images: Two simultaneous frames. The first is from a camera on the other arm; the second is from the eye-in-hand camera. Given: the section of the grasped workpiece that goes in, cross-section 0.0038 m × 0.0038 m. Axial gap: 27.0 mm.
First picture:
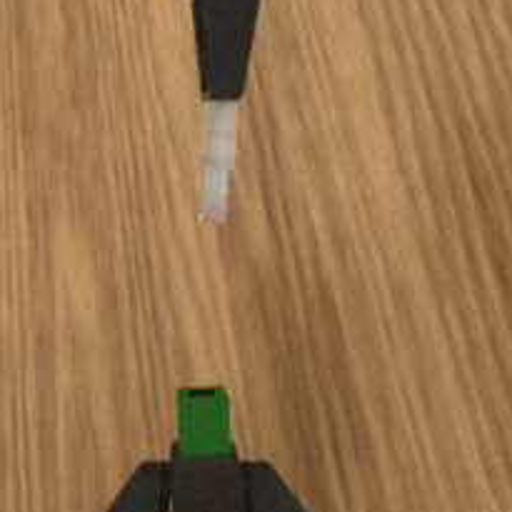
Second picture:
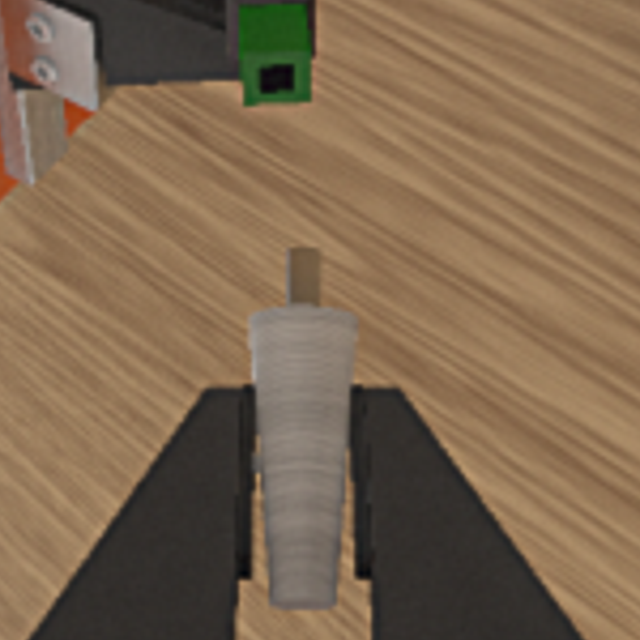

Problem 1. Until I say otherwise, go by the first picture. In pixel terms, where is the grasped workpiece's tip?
[212, 220]

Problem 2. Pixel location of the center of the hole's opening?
[201, 392]

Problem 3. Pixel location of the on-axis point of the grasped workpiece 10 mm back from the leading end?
[217, 153]

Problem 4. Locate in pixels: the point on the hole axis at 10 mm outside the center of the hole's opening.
[199, 331]

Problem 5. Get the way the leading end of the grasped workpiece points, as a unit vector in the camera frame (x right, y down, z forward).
[-0.07, 0.94, 0.32]

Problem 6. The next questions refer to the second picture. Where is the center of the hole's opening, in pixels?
[276, 78]

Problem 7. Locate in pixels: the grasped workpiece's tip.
[303, 258]

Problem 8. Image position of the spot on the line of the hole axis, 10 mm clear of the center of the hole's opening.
[283, 135]

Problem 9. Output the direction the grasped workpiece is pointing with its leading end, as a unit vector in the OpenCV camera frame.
[0.00, -0.80, 0.60]

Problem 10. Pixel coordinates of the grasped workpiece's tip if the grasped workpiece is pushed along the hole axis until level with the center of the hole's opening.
[284, 95]

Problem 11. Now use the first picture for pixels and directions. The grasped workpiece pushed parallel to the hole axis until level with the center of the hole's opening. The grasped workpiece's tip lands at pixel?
[217, 390]

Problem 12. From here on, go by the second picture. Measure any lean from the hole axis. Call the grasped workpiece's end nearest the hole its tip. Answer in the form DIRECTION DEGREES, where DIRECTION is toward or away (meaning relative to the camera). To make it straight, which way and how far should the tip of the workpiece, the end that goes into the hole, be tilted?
away 6

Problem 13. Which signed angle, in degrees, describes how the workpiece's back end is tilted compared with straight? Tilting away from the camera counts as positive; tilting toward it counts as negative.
+6°

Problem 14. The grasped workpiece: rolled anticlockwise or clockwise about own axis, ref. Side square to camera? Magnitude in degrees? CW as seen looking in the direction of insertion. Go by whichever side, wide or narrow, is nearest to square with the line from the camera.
Can't tell exactly from this view: probably between 6° clockwise and 35° anticlockwise. A closer look or another angle would help.

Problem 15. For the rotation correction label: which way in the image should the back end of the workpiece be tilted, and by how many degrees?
Right, 5°

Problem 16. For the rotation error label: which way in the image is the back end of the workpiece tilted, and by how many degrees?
Left, 5°

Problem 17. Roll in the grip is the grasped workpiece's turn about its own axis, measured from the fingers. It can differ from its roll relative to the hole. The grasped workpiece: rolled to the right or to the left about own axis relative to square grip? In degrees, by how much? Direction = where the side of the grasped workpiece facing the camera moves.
Unclear from this view: somewhere between 21° left and 11° right. I'd look again from closer, or from another side.

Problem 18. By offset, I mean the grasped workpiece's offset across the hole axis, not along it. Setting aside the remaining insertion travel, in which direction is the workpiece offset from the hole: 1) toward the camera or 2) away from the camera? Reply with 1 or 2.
2

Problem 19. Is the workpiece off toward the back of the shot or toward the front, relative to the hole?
Toward the back

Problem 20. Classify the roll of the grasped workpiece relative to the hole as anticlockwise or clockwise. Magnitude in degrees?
Unclear from this view: probably between 16° clockwise and 15° anticlockwise. I'd look again from closer, or from another side.

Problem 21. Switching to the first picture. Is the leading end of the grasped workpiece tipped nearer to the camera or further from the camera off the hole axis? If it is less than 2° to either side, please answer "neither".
Further
